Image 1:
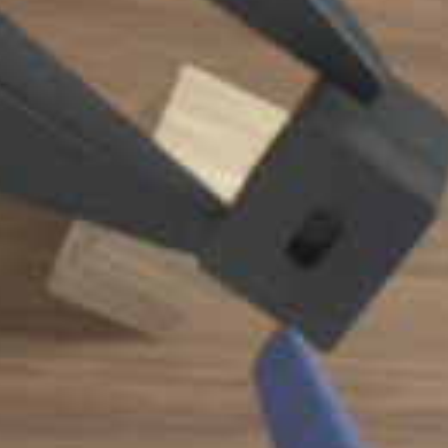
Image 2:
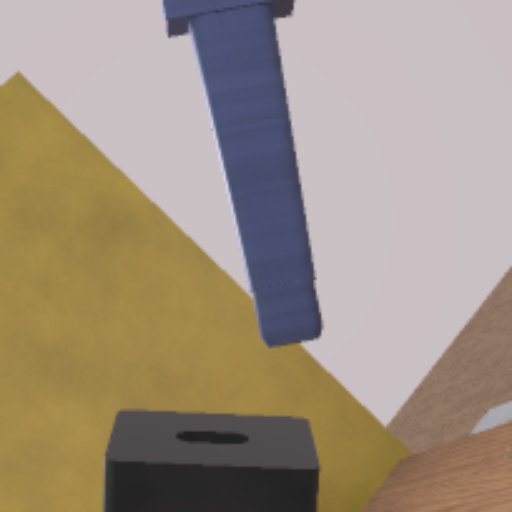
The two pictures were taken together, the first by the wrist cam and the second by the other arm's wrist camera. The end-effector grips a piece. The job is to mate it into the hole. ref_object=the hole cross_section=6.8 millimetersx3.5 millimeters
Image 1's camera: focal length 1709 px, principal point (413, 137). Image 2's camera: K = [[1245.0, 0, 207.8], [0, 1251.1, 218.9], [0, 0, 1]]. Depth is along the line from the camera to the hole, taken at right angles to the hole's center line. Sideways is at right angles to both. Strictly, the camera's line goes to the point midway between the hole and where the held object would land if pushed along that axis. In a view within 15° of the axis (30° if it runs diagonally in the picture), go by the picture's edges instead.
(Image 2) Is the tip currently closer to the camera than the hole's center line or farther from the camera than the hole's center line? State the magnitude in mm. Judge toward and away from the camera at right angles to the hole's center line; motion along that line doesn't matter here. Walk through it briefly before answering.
Image 2: tip at (294, 342), hole at (212, 437)
Image 1: tip at (272, 351), hole at (315, 237)
Let g be the gap along the axis, d the offset away from image 2's camera, and s the offset to the right in image 2
s ≈ 7.1 mm
In image 2 it looks 9.0 mm out along the axis: 0.95 g + 0.3 d - 0.01 s = 9.0
In image 1 it looks 0.9 mm across the axis (right is positive): 0.97 d - 0.23 s = 0.9
Solving: g = 8.7 mm, d = 2.6 mm
So: Farther, 2.6 mm
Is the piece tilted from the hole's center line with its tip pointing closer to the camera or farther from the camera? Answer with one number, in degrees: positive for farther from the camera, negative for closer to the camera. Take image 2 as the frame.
-19
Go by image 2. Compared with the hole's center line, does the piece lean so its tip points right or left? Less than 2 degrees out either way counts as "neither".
Right
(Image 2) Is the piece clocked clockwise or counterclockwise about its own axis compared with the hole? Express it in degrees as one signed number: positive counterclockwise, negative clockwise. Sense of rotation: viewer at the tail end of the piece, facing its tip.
2
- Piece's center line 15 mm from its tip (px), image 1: (309, 435)
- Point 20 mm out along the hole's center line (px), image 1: (268, 336)
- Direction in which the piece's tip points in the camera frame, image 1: [-0.27, -0.34, 0.90]
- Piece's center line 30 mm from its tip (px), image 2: (235, 41)
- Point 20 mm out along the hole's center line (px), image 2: (222, 222)
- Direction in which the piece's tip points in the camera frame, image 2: [0.18, 0.96, -0.20]
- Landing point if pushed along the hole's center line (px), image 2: (289, 433)
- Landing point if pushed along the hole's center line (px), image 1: (292, 308)
